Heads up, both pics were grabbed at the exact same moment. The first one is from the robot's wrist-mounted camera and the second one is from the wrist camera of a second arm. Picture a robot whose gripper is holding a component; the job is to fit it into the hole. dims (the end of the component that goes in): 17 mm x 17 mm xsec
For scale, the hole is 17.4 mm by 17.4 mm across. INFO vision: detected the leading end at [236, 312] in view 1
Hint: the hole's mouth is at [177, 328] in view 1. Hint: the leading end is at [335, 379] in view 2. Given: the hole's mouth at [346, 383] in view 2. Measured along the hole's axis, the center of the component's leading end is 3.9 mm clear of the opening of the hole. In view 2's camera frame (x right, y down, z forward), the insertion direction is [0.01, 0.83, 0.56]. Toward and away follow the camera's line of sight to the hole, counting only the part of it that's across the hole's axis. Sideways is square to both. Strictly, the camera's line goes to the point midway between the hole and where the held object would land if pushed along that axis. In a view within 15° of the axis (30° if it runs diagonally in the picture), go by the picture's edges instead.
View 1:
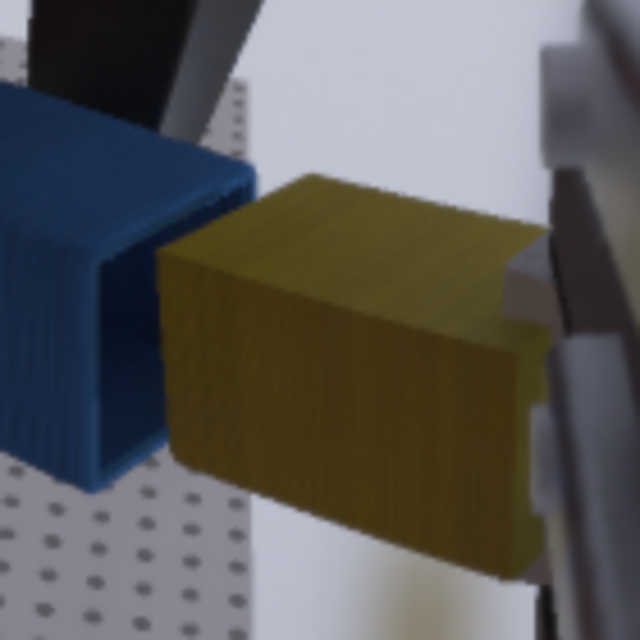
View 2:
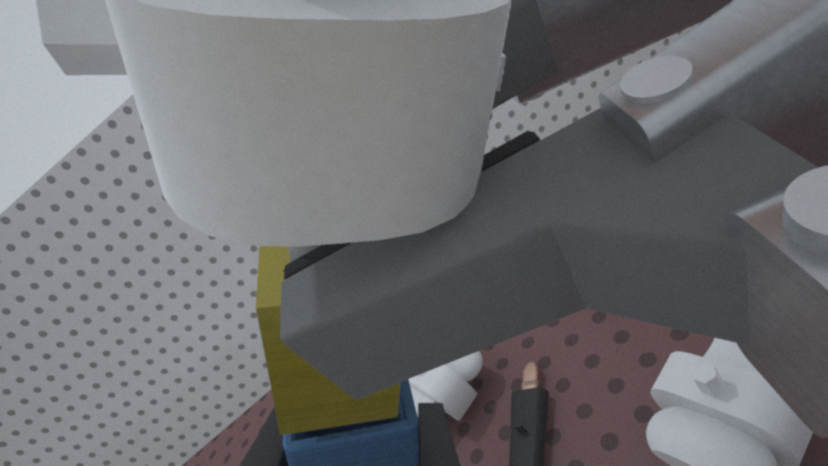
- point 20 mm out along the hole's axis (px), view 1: [423, 417]
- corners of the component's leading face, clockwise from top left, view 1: [156, 250], [299, 176], [304, 363], [170, 452]
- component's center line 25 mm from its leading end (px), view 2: [329, 263]
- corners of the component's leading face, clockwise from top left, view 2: [283, 345], [377, 334], [394, 417], [283, 434]
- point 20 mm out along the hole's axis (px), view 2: [334, 293]
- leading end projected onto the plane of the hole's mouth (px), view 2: [337, 395]
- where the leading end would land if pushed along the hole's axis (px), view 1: [191, 295]
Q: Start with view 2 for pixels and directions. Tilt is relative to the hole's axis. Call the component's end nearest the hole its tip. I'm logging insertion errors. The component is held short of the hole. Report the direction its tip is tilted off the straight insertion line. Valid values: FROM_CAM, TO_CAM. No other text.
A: FROM_CAM
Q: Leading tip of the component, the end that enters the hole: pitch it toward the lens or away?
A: Toward the lens
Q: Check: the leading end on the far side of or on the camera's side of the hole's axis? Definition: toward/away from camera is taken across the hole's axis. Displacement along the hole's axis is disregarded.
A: camera's side
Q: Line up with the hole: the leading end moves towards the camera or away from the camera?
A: away
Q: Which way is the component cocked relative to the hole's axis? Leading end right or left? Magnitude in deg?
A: 4 degrees left
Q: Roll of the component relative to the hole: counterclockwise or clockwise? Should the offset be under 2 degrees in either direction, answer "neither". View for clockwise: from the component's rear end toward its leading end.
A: neither
